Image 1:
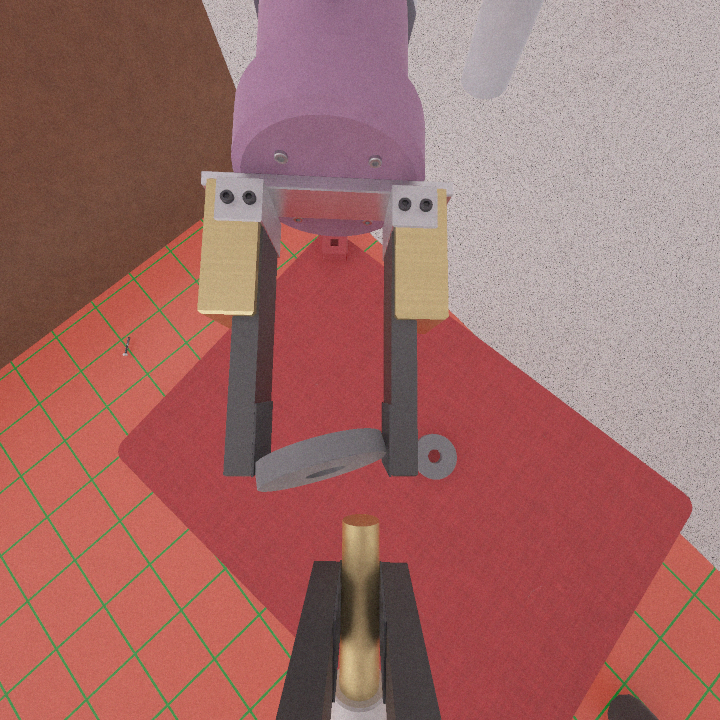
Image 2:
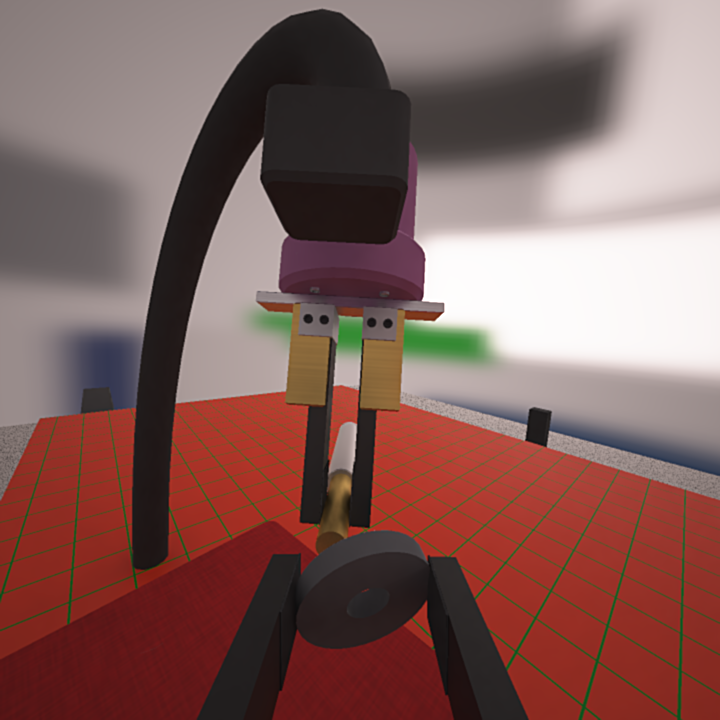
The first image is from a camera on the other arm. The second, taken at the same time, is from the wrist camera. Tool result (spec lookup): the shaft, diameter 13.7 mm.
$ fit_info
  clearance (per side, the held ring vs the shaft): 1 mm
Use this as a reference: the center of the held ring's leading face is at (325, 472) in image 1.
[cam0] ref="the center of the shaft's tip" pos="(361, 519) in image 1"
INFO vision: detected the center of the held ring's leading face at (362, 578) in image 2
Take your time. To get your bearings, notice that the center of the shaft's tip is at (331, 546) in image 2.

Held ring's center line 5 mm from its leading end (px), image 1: (322, 459)
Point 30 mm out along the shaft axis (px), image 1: (362, 437)
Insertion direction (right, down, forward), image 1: [-0.01, 0.98, -0.19]
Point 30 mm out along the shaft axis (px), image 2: (320, 611)
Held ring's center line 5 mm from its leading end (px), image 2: (366, 593)
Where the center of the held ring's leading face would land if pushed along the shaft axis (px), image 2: (362, 546)
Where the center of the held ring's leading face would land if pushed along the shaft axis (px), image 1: (323, 520)
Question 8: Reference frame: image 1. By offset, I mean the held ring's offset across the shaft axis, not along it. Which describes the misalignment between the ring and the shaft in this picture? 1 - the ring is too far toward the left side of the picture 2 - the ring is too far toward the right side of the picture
1
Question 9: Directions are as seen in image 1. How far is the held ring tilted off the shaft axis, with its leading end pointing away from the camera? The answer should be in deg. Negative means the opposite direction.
-16
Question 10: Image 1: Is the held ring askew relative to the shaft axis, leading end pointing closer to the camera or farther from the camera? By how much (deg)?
16° closer
